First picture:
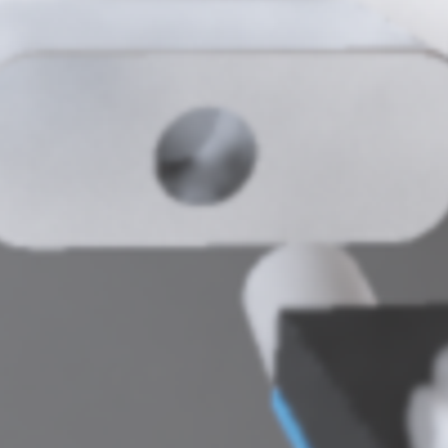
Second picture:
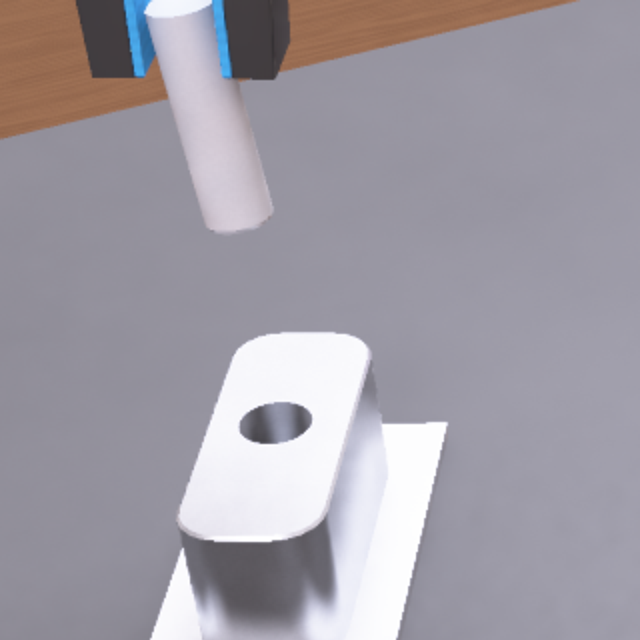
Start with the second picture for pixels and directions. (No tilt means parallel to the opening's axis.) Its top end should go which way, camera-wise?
Toward the camera.
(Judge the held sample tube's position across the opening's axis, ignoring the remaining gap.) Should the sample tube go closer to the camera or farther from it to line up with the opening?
Closer
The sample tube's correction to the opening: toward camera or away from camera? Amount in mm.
Toward camera, 1.5 mm.
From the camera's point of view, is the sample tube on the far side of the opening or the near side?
The far side
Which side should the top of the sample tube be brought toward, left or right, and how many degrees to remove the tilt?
Right, 5°
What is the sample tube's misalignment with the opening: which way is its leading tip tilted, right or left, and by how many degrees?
Right, 5 degrees
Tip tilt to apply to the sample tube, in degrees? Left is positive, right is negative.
+5°
